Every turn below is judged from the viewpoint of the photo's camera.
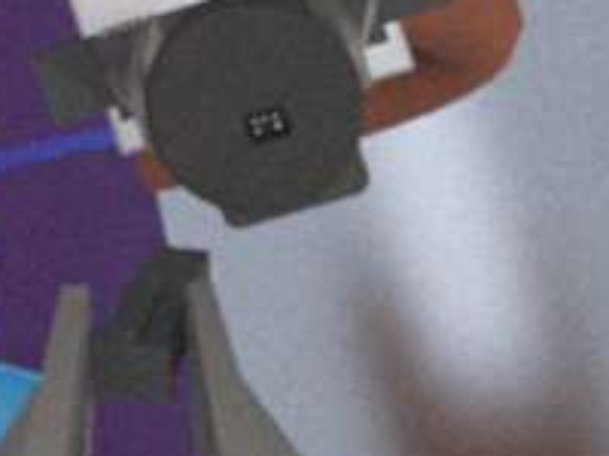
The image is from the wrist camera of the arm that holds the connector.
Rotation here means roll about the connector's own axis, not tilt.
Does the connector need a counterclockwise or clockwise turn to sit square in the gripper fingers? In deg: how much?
Clockwise, 1 degree
